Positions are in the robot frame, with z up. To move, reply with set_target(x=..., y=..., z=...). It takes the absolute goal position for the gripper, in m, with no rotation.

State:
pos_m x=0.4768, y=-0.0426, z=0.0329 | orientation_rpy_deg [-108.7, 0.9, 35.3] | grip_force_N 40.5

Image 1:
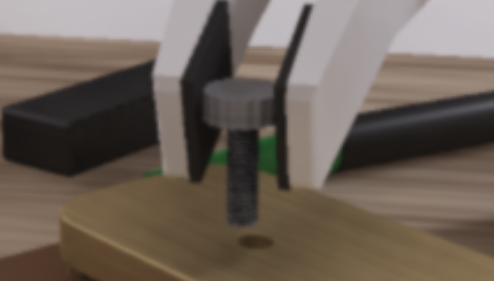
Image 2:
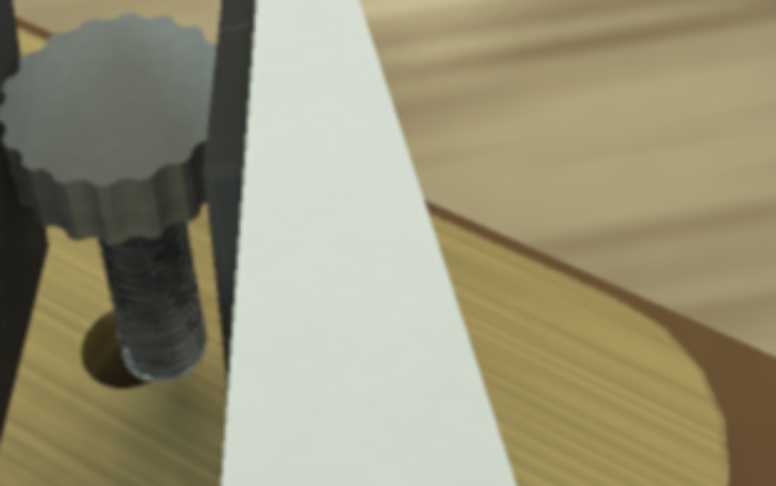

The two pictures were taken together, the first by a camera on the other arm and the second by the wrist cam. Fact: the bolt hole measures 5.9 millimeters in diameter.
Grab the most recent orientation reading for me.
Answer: [-108.7, 0.9, 35.3]
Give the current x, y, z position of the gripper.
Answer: x=0.4768, y=-0.0426, z=0.0329
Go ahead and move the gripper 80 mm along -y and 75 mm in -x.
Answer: set_target(x=0.4018, y=-0.1226, z=0.0329)
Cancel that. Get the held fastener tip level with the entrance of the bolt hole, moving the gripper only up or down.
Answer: set_target(x=0.4768, y=-0.0426, z=0.0307)
